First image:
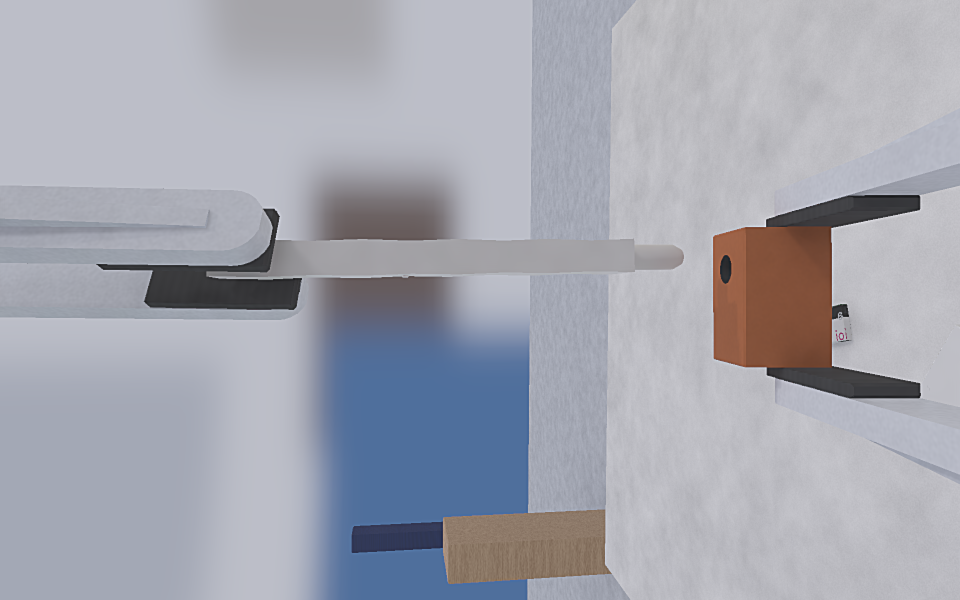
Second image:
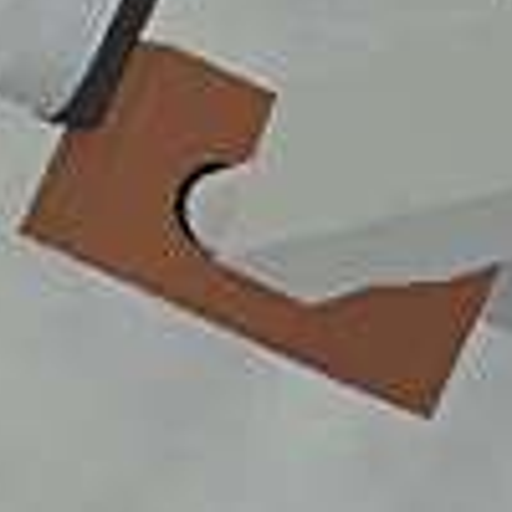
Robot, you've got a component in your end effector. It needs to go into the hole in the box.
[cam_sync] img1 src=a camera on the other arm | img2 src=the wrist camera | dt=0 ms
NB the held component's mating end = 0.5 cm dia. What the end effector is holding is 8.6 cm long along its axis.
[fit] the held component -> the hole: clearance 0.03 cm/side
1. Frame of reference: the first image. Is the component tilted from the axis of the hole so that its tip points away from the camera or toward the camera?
away
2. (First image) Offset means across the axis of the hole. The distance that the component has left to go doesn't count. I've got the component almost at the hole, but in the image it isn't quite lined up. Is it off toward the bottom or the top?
top
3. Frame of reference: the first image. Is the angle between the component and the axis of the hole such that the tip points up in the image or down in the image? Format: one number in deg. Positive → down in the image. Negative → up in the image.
-0.3
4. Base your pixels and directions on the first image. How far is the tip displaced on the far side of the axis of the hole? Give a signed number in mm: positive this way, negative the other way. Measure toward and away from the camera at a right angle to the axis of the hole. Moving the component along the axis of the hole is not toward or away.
1.2
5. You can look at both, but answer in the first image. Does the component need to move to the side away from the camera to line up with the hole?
No
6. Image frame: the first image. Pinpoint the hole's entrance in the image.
(725, 269)
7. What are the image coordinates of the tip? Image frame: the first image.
(679, 257)
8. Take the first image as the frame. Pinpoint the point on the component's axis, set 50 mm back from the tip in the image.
(428, 259)
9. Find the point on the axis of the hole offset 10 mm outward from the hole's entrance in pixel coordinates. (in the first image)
(674, 269)
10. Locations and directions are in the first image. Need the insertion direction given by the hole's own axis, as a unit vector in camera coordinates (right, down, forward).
[1.00, 0.00, -0.01]
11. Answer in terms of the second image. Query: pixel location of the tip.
(214, 215)
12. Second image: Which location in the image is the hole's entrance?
(218, 206)
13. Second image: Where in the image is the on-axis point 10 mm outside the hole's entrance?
(265, 218)
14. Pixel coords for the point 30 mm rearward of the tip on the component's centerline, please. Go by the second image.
(434, 154)
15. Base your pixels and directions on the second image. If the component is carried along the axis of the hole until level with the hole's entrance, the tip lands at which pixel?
(176, 205)
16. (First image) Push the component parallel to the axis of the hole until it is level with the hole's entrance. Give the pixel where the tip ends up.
(723, 256)
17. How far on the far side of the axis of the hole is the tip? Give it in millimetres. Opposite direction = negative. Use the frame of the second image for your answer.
-2.7
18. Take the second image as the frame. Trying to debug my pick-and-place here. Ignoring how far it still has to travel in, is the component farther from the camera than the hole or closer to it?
Closer
